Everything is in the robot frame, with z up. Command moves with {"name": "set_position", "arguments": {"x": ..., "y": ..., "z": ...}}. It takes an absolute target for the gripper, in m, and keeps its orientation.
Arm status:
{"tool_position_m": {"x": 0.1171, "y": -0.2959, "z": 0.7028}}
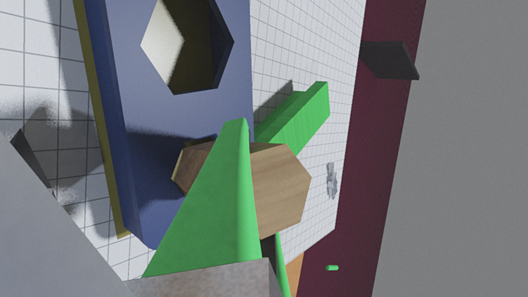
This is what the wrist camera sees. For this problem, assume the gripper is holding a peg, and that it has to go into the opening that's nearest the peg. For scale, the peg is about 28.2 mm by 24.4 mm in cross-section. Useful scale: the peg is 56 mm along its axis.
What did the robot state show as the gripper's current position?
{"x": 0.1171, "y": -0.2959, "z": 0.7028}
